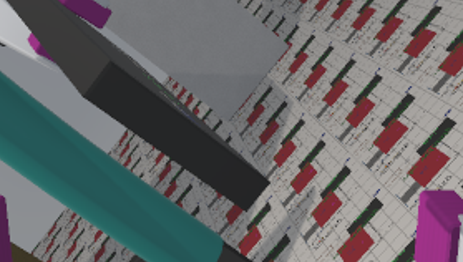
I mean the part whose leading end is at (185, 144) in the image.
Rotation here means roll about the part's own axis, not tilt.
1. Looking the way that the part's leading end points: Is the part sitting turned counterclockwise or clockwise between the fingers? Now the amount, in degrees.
counterclockwise, 5°

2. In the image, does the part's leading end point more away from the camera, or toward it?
toward

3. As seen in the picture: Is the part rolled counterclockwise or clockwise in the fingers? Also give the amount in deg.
clockwise, 5°
